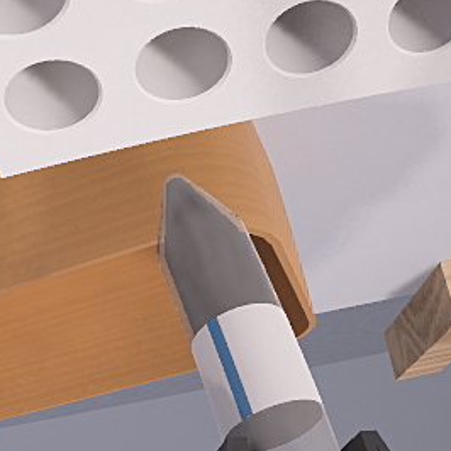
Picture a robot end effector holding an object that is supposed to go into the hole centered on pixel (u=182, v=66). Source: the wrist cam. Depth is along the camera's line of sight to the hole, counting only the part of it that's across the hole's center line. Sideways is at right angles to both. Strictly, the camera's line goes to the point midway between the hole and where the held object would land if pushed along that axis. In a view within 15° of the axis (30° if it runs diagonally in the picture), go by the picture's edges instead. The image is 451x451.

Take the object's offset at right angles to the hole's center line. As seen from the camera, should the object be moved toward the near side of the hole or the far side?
near

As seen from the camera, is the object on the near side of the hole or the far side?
far

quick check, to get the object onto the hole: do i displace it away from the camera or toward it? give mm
toward the camera, 17.5 mm

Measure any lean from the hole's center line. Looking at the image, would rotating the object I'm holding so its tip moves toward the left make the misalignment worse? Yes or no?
Yes

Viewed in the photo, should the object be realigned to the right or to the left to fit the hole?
Right
